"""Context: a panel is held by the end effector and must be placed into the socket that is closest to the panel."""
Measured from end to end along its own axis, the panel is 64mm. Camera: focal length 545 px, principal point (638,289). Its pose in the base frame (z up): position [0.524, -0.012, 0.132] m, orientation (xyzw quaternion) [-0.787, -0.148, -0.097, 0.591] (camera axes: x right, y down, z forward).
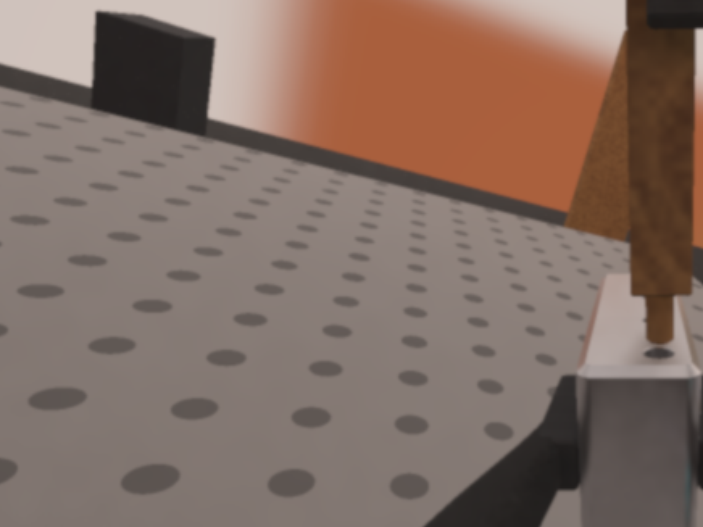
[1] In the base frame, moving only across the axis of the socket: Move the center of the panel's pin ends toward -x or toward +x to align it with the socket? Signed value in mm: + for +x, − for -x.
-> 0
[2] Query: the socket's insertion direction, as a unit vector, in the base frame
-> [0.33, 0.00, -0.94]
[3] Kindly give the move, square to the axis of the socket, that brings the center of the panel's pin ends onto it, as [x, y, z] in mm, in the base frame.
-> [-0.3, 1.8, -0.1]
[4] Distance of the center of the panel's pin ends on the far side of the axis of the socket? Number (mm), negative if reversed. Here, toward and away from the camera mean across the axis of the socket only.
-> -2
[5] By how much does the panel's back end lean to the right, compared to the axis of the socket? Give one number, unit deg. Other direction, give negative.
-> -1
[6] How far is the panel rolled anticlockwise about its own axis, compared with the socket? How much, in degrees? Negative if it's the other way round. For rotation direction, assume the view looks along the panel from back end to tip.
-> 0
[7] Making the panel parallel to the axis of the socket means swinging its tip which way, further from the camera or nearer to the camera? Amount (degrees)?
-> 0°
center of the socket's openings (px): (657,334)
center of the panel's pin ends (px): (658,323)
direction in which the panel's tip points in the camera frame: [0.01, 0.96, 0.26]
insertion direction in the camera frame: [0.00, 0.97, 0.26]
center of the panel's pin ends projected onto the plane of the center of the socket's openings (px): (657,337)
